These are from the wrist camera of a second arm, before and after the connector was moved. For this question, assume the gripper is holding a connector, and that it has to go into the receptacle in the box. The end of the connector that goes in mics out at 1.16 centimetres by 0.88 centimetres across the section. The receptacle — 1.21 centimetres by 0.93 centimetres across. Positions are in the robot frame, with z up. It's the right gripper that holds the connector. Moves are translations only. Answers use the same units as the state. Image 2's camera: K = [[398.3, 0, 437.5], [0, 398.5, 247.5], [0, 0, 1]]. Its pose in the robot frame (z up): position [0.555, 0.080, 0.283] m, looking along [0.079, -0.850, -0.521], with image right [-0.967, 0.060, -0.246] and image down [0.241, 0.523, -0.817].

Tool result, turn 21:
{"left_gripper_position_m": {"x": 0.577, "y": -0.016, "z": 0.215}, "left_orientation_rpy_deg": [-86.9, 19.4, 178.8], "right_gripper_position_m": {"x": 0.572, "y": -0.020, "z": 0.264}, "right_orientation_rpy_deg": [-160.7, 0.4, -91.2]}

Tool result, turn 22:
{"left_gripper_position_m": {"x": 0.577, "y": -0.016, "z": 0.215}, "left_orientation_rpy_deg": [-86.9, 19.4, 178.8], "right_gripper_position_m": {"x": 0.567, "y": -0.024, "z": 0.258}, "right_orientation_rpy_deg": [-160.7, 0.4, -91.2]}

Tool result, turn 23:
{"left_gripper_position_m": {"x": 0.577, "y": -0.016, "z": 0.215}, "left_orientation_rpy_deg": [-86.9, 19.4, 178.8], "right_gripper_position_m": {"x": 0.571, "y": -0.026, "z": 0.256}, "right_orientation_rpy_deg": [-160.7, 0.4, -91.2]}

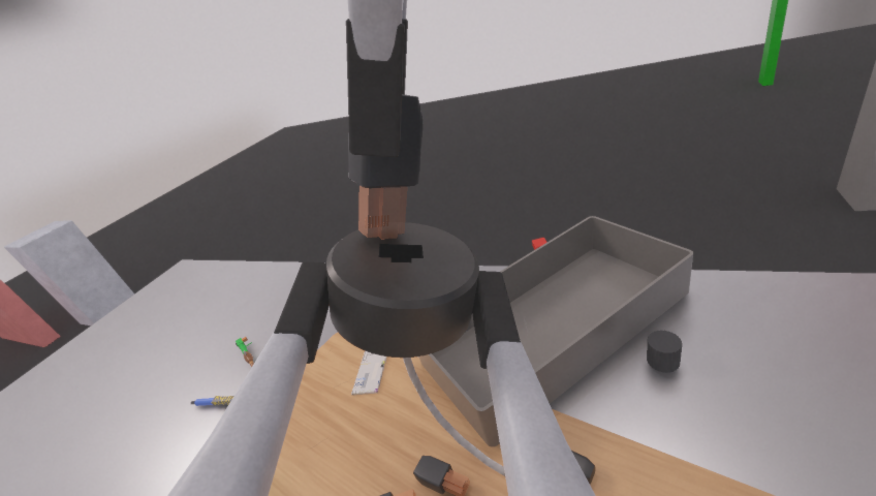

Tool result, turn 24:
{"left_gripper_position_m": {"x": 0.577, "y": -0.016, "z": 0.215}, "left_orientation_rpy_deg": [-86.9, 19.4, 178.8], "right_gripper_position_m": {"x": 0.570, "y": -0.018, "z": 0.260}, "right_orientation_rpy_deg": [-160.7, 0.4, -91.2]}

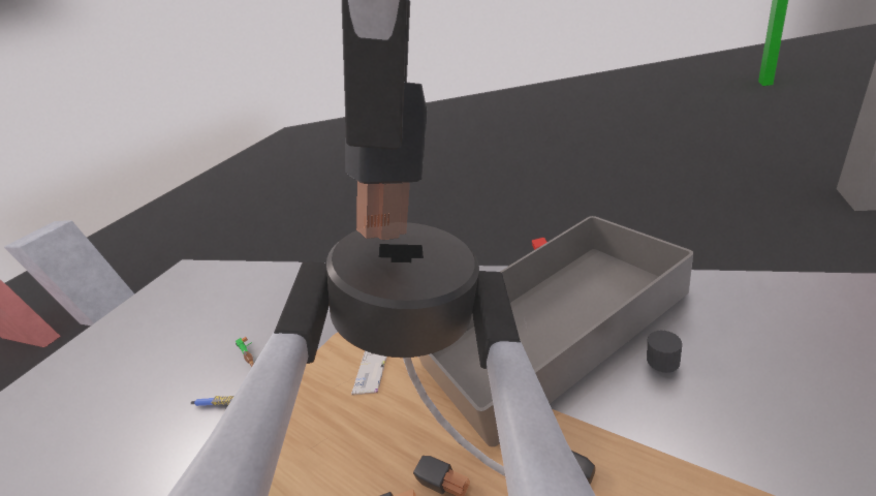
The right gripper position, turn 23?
{"x": 0.571, "y": -0.026, "z": 0.256}

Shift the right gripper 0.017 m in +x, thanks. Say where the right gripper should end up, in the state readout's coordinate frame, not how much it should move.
{"x": 0.587, "y": -0.018, "z": 0.260}

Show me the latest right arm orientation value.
[-160.7, 0.4, -91.2]
